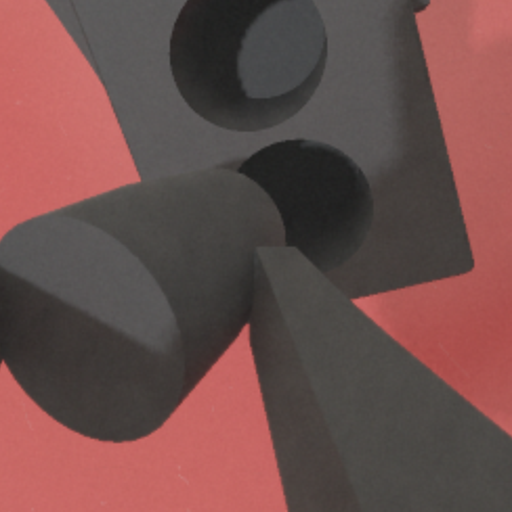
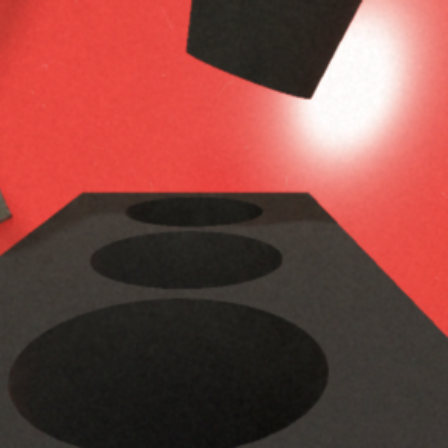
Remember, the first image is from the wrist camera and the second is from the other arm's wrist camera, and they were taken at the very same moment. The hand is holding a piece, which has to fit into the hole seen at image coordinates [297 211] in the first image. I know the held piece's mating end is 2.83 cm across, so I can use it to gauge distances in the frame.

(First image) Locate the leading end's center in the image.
x=221, y=234

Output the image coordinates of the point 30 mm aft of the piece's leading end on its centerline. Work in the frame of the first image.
x=121, y=302

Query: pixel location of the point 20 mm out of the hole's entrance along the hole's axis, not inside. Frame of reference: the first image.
x=294, y=248

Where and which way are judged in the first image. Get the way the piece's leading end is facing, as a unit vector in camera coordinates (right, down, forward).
[0.51, -0.33, 0.79]

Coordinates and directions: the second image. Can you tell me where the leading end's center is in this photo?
x=249, y=74

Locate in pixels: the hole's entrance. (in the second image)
x=194, y=210

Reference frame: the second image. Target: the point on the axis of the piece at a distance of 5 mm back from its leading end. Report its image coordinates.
x=260, y=41

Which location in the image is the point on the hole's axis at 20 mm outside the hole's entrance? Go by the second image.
x=191, y=100

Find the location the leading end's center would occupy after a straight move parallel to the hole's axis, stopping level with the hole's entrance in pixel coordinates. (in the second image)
x=244, y=217

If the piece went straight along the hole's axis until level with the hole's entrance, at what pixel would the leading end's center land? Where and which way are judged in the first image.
x=236, y=192

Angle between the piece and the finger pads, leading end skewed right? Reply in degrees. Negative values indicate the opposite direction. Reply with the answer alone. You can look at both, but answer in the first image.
31

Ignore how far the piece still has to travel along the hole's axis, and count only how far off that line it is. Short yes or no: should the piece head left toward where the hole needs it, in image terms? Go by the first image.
No

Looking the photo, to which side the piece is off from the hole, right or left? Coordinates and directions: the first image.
Left

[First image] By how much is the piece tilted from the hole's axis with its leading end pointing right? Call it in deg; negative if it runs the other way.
19

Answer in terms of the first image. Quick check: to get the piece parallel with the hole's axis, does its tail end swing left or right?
Right

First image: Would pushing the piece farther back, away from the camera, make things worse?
No

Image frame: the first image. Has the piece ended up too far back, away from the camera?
No
